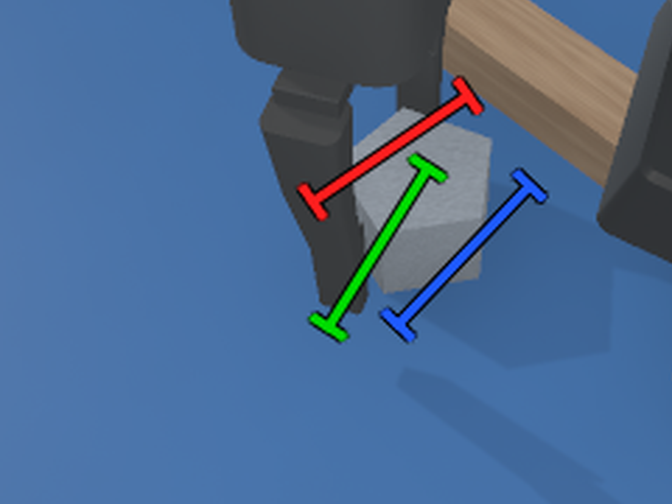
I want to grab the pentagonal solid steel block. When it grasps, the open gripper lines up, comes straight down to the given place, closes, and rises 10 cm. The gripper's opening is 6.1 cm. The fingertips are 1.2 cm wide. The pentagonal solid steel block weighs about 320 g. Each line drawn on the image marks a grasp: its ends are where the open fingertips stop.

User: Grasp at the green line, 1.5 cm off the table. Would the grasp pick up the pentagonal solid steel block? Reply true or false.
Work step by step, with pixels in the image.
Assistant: Open fingertips: (328, 327) and (427, 168)
Way in: a finger hits the pentagonal solid steel block at (409, 128).
Answer: false
